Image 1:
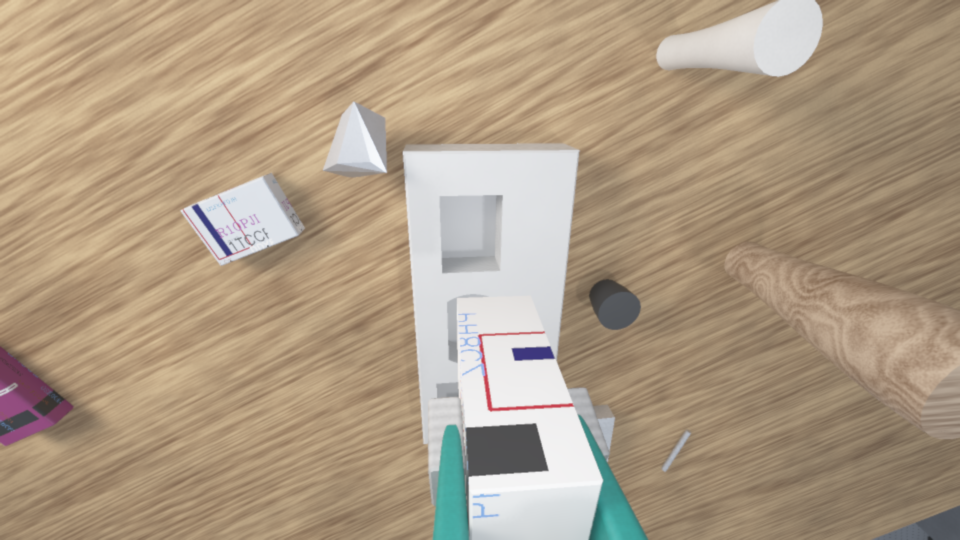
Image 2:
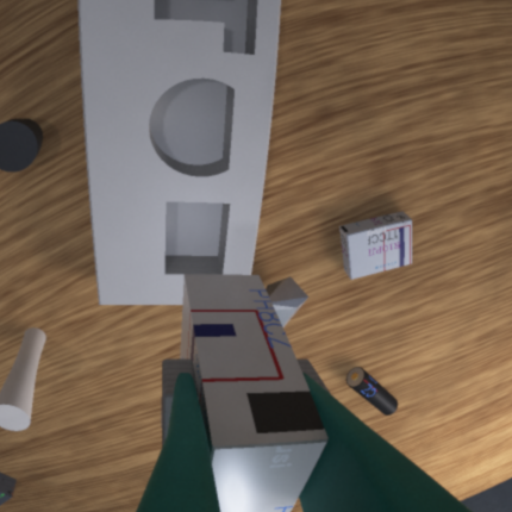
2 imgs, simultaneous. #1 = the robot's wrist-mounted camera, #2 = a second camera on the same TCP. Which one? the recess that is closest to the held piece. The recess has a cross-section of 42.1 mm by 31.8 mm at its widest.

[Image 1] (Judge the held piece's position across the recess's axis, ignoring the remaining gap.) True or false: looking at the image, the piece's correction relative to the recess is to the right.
True
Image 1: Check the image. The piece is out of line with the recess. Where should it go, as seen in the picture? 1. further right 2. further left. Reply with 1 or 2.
1
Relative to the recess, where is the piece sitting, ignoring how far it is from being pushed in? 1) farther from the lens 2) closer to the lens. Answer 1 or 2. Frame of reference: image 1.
1
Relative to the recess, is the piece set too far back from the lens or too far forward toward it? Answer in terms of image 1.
Too far back from the lens, 9.7 mm.
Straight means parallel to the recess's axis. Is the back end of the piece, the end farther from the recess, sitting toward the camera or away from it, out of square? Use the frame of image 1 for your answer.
Away from it
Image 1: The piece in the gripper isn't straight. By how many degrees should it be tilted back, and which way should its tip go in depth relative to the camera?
1.9°, tip away from the camera
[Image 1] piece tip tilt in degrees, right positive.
2.0
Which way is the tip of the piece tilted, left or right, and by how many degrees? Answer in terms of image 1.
Right, 2.0 degrees
